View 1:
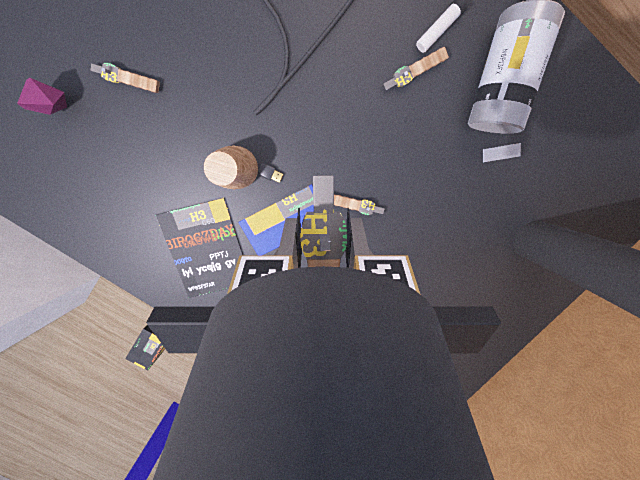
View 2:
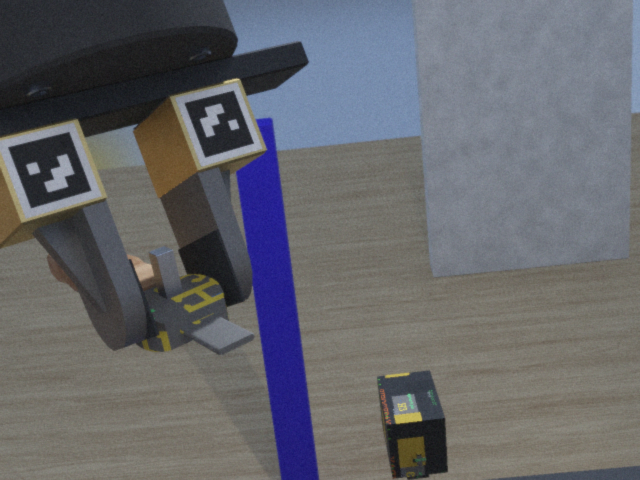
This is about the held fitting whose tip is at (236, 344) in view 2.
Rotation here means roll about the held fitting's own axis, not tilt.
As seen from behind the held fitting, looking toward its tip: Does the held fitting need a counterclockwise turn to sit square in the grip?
yes
